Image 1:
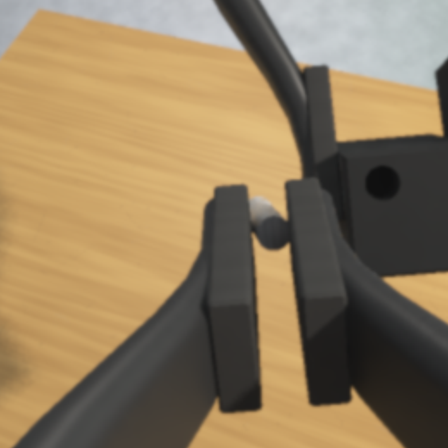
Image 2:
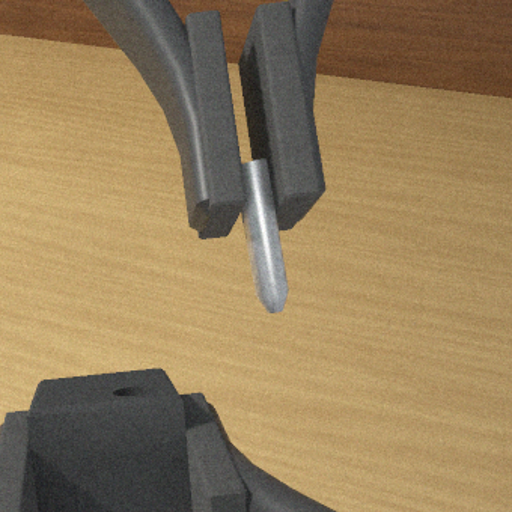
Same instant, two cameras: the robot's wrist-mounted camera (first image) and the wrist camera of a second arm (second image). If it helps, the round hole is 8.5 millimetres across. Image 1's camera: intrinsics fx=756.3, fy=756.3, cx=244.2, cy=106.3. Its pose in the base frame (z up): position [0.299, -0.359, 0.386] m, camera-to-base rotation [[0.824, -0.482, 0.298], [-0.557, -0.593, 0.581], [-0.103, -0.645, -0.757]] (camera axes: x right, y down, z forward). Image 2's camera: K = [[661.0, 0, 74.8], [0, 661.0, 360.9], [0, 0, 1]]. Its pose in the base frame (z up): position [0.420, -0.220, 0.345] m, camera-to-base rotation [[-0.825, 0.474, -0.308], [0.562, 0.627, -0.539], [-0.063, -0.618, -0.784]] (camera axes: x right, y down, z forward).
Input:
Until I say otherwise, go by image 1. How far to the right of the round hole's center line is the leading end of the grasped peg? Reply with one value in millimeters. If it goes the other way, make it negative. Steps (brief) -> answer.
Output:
Tip at (256, 208), round hole at (382, 183)
Gap along the axis ≈ 13.1 mm
Pushed straight in, it lands at (256, 200)
Its miss has a component of 126.4 px left
Scale that way ≈ 4.18 px/mm
Offset = 126.4 / 4.18 = 30.2 mm
So: -30.2
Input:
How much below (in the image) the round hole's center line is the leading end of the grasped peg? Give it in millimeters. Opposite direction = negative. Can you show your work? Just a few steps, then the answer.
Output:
Tip at (256, 208), round hole at (382, 183)
Gap along the axis ≈ 13.1 mm
Pushed straight in, it lands at (256, 200)
Its miss has a component of 17.3 px toward the bottom of the picture
Scale that way ≈ 4.17 px/mm
Offset = 17.3 / 4.17 = 4.1 mm
So: 4.1
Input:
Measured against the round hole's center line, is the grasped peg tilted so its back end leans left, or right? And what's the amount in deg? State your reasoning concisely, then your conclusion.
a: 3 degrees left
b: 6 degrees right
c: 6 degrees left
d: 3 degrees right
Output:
Tip at (256, 208)
20 mm back along its center line: (267, 224)
If it were straight, that would be at (255, 224)
The difference has a component of 11.3 px right
At about 5.1 px/mm, that's 11.3 / 5.1 = 2.2 mm
Its back end leans asin(2.2 / 20) = 6° that way, so its tip points left
So: b
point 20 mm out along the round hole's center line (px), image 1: (398, 194)
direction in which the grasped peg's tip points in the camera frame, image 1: [-0.09, -0.02, 1.00]
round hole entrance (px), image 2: (133, 391)
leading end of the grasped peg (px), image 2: (275, 311)
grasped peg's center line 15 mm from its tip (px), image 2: (262, 238)
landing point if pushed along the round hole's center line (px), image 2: (279, 374)
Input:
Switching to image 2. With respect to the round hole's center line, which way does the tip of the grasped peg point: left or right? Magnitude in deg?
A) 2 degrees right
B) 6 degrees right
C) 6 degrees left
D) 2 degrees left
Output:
B
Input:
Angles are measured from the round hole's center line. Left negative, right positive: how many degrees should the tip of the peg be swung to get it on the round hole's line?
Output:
-6°
